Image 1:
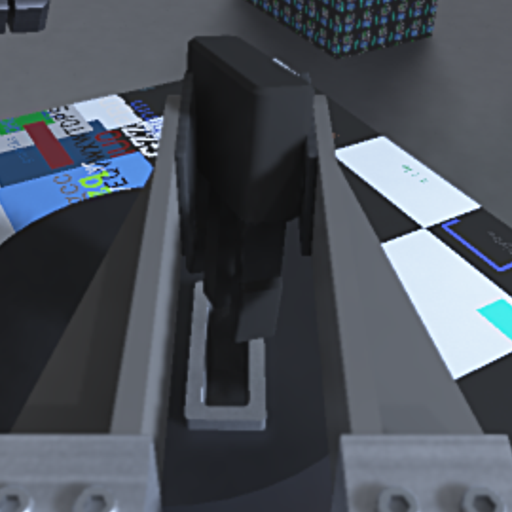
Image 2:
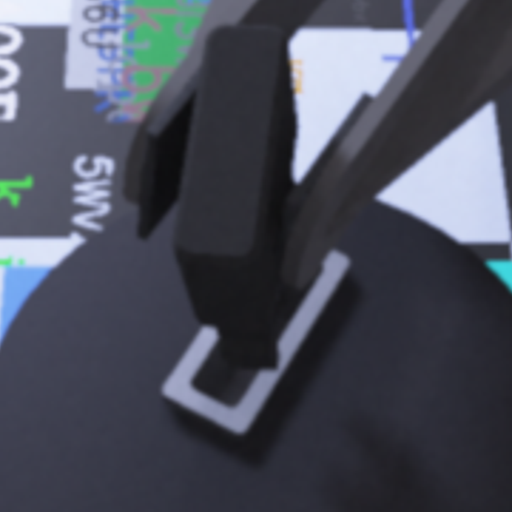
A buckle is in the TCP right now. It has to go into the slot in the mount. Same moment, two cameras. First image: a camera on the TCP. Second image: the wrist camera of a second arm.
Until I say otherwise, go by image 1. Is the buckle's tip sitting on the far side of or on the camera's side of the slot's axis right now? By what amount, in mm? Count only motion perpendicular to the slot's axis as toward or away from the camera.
far side, 0.1 mm
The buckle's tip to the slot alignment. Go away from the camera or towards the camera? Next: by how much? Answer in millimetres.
towards, 0.1 mm
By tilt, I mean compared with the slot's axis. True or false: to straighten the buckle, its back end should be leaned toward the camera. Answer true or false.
true
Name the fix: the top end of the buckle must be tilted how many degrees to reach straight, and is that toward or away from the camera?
10.3 degrees toward the camera
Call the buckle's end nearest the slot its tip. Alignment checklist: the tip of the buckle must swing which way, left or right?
right
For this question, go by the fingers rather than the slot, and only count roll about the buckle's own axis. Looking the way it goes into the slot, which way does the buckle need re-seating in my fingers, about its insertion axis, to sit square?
Clockwise
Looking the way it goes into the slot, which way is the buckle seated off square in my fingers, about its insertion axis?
Counterclockwise
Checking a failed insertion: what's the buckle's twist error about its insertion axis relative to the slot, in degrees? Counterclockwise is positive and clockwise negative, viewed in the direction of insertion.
21.6°
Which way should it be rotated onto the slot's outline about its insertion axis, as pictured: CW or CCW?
CW
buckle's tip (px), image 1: [227, 298]
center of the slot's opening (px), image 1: [227, 344]
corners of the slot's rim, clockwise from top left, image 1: [208, 290], [249, 291], [249, 407], [201, 406]
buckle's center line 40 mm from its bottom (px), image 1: [243, 98]
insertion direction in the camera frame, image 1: [-0.03, 0.85, 0.52]
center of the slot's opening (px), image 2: [259, 323]
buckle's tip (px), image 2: [263, 286]
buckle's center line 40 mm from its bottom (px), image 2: [237, 163]
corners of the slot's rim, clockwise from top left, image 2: [281, 241], [327, 264], [235, 411], [185, 386]
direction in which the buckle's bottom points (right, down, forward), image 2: [0.05, 0.42, 0.91]
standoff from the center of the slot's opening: 11.8 mm
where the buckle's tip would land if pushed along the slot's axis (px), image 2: [259, 324]
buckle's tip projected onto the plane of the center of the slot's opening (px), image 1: [226, 343]
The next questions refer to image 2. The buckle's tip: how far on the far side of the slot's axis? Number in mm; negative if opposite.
-0.2
